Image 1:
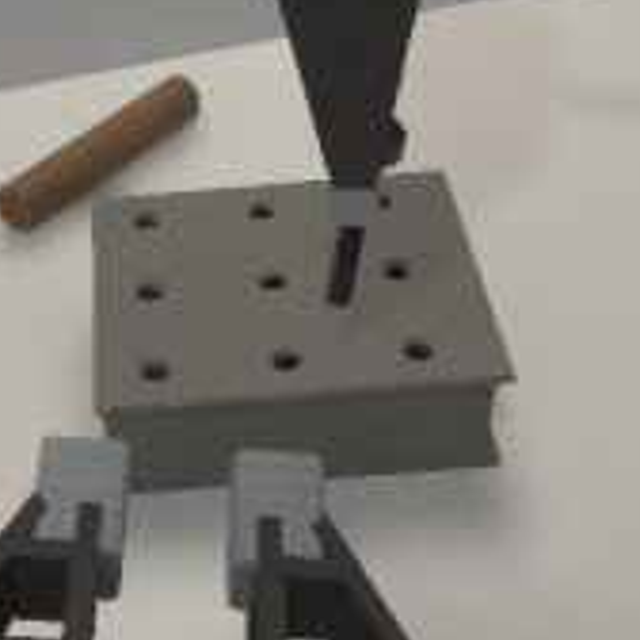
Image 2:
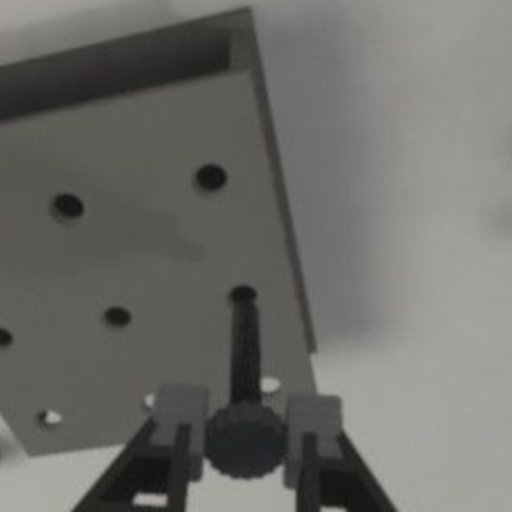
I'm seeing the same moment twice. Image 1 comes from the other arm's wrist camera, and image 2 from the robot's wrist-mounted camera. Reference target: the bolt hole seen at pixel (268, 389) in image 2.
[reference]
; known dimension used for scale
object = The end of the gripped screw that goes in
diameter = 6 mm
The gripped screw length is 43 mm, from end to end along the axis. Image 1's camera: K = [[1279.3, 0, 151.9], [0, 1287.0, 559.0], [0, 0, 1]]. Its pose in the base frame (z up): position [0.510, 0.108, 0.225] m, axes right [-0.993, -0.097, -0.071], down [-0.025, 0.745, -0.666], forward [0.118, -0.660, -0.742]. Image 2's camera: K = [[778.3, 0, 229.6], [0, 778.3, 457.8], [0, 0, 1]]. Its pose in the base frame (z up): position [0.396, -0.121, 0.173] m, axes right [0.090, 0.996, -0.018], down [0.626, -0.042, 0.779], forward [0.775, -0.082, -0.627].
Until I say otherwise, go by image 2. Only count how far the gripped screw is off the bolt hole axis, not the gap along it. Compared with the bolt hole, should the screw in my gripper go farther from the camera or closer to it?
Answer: It should go farther from the camera.

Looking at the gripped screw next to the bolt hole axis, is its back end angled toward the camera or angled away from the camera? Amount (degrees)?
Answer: Toward, 7 degrees

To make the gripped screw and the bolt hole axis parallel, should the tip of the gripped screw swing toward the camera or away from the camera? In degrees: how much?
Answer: Toward, 7 degrees

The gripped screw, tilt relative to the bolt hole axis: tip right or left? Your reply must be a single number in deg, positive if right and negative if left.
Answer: -1
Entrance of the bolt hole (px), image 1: (154, 369)
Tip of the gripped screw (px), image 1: (337, 300)
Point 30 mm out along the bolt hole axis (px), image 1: (145, 263)
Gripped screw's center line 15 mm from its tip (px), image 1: (348, 244)
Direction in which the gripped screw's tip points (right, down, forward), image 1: [-0.05, 0.65, 0.76]
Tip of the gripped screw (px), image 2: (245, 312)
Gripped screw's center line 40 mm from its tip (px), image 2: (245, 441)
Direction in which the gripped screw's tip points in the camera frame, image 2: [0.01, -0.70, 0.72]
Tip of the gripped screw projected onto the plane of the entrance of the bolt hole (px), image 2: (245, 258)
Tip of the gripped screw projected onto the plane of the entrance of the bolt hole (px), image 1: (334, 363)
